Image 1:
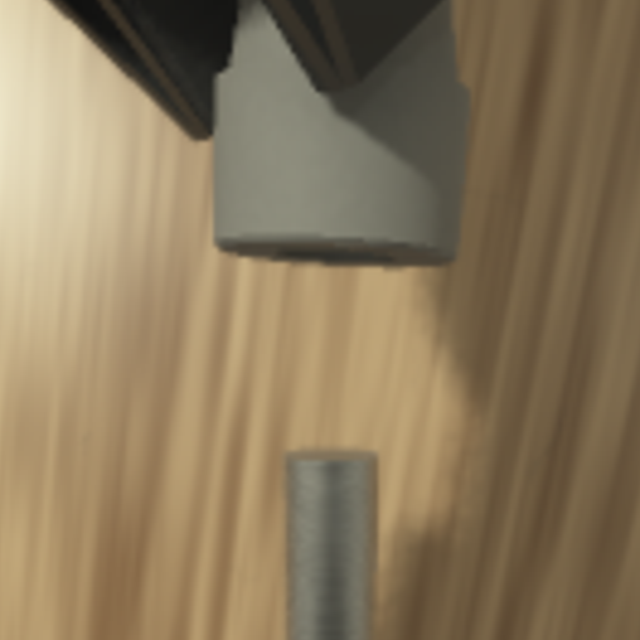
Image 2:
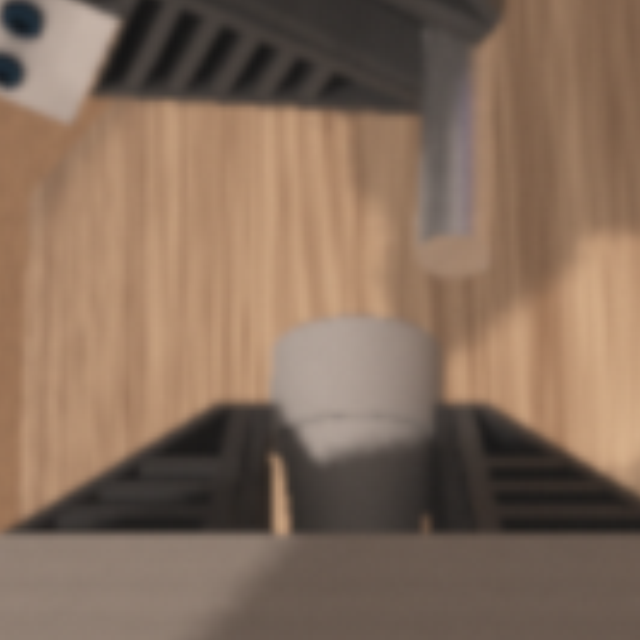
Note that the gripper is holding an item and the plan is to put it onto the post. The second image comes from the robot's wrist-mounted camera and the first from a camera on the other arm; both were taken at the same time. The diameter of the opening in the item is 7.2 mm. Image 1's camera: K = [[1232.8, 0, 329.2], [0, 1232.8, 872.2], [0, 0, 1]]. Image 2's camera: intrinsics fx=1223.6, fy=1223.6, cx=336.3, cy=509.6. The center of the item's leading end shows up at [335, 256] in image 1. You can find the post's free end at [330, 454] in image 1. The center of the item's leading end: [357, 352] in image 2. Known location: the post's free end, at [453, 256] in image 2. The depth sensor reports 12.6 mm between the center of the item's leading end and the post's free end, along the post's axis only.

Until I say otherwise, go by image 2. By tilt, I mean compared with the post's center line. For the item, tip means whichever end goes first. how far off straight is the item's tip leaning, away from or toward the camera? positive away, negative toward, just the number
-4.6°
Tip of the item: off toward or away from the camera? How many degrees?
Toward, 4.6°
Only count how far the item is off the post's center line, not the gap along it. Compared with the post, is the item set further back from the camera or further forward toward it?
Further forward
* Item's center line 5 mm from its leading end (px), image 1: [340, 160]
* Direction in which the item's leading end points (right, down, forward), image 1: [-0.05, 0.93, 0.37]
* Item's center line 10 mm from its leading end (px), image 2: [357, 463]
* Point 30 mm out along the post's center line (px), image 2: [445, 566]
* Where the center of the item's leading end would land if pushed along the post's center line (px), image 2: [364, 227]
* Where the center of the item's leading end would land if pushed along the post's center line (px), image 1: [334, 474]
